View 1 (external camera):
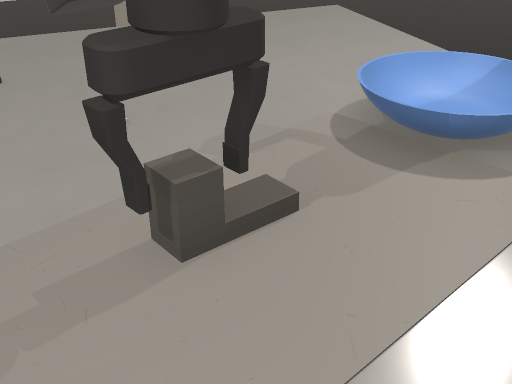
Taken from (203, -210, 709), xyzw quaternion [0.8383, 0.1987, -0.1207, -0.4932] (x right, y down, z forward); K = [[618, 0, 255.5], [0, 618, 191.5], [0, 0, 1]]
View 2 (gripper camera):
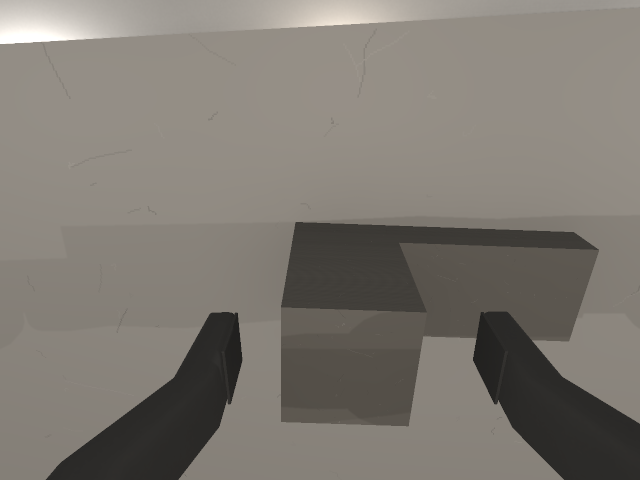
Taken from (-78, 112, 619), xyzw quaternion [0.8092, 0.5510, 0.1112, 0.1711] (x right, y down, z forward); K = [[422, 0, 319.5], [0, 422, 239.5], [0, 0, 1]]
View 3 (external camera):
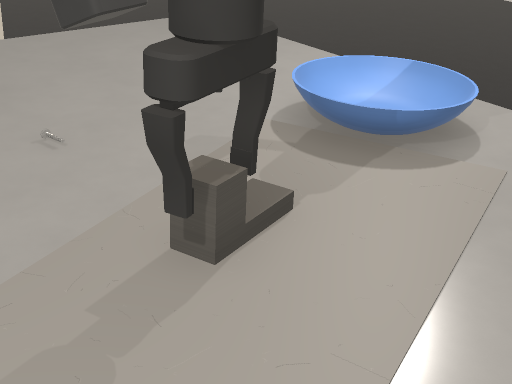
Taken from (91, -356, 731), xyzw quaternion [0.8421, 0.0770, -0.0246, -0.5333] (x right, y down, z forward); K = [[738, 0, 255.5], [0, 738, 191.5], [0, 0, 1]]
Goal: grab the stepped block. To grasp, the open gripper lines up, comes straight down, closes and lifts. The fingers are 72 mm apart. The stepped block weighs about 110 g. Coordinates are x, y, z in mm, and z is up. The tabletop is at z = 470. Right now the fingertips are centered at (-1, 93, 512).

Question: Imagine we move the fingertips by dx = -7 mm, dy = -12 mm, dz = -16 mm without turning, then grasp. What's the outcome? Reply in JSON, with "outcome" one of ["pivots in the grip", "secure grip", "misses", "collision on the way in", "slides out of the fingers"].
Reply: {"outcome": "secure grip"}

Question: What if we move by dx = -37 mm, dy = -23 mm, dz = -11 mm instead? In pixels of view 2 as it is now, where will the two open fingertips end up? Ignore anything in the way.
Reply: (127, 244) and (362, 243)

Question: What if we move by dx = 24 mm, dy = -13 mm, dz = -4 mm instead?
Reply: (238, 395) and (451, 395)

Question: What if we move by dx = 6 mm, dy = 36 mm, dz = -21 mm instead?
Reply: (353, 283) and (564, 282)

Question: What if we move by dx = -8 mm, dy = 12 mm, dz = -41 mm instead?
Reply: (278, 246) and (466, 245)
